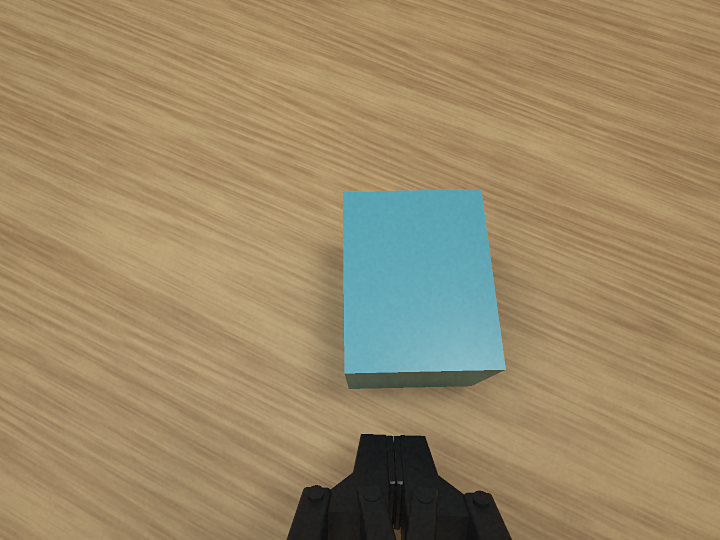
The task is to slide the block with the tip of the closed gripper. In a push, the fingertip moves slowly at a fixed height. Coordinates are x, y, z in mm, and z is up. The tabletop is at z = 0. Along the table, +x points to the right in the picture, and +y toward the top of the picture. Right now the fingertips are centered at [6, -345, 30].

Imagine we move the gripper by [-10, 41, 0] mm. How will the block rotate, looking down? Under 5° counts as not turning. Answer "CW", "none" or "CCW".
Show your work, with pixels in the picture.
The push goes from [391, 457] to [361, 335].
In the picture, it goes mostly up.
The center of mass is at [411, 295]. Projected to the push's height, it's at [412, 290].
The push's line passes left of the center of mass.
Pushing up, left of the center of mass, turns it clockwise.
Answer: CW
